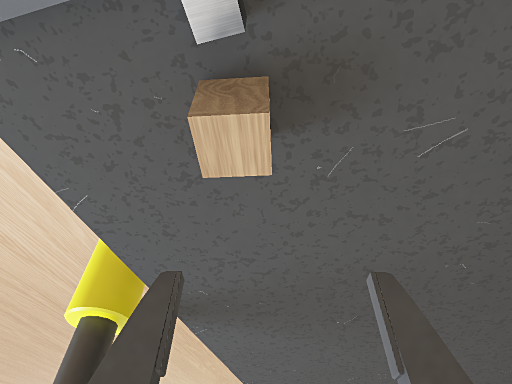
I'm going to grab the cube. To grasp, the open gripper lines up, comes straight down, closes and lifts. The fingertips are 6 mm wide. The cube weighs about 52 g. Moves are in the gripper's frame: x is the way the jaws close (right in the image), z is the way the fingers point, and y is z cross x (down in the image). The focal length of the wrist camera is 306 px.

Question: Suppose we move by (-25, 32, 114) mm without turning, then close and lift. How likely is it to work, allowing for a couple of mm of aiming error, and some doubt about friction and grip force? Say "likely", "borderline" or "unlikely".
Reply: unlikely
